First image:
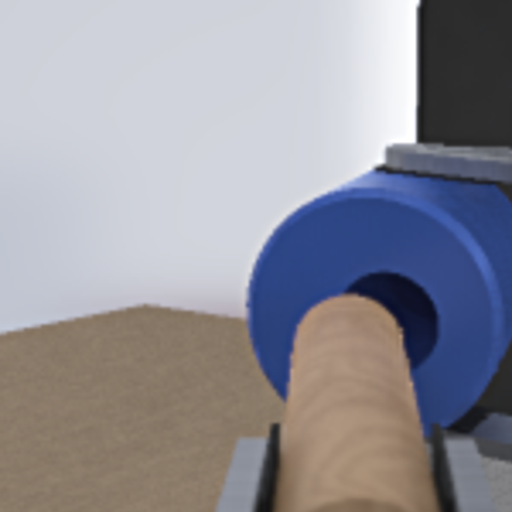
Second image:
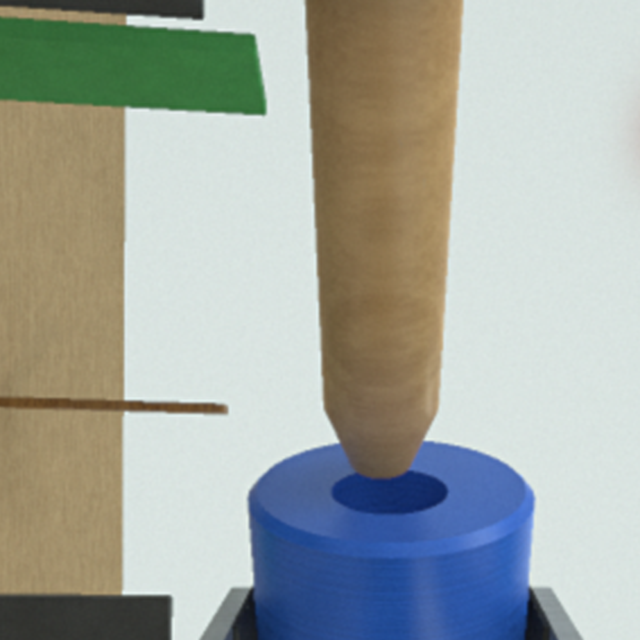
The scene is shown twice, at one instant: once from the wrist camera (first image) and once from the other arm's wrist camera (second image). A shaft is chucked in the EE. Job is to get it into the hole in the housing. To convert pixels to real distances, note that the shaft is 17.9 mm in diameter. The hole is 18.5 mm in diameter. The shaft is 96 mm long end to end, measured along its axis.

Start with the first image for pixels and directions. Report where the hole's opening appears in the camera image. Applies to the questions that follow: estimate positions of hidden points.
(386, 324)

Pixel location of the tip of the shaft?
(347, 332)

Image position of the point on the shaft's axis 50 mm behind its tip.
(352, 427)

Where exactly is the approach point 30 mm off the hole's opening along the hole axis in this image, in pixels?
(341, 371)

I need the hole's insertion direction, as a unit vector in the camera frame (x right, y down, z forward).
[0.27, -0.22, 0.94]

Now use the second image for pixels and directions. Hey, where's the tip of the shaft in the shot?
(380, 459)

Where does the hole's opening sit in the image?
(389, 490)

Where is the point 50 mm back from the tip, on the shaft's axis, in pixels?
(383, 131)

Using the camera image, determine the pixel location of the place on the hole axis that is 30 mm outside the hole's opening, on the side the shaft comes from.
(389, 296)

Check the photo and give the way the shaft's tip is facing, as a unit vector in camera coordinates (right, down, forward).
[-0.01, 0.77, 0.63]

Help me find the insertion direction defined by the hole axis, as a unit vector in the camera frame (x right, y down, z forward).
[0.00, 0.91, 0.41]

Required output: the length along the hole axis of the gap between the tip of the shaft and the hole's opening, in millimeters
2.9 mm

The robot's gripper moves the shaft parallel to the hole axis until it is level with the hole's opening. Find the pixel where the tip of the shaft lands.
(380, 476)

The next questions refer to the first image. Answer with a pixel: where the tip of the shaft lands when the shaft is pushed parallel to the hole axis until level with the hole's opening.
(352, 328)

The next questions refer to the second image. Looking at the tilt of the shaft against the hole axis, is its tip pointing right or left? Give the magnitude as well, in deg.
Left, 1°

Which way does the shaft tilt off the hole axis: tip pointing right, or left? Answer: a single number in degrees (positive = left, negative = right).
+1

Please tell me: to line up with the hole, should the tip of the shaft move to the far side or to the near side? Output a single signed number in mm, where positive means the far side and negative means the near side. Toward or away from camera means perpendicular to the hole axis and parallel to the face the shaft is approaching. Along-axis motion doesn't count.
-6.0

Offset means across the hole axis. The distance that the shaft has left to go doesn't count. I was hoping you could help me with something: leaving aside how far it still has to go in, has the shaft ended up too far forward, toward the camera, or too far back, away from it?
back

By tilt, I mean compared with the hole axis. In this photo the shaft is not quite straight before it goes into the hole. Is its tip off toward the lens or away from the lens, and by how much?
Away from the lens, 15°

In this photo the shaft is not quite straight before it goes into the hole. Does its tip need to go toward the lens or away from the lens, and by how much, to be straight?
Toward the lens, 15°
